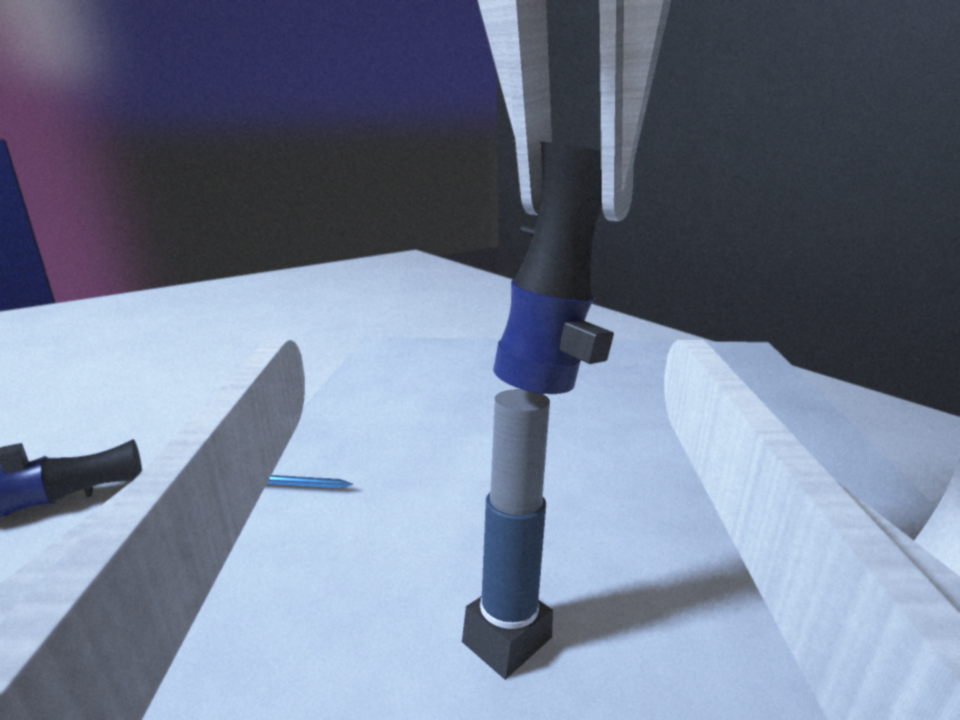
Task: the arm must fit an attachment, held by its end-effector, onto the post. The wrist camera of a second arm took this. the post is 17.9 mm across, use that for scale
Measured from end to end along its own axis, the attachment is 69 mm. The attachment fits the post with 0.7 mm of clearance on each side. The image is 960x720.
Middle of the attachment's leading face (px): (533, 377)
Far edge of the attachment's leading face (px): (534, 364)
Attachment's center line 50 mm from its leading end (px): (567, 218)
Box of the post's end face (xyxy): [494, 389, 550, 410]
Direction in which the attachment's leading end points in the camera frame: [-0.17, 0.93, 0.32]
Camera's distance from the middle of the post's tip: 18.6 cm
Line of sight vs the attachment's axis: 70.2 degrees
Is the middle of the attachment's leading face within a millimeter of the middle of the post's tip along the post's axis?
No
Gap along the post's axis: 7.8 mm
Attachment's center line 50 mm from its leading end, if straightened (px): (544, 215)
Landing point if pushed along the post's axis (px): (532, 400)
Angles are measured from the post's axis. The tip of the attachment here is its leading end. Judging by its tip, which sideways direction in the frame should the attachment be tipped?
Right
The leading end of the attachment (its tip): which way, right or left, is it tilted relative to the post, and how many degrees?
Left, 7.7°
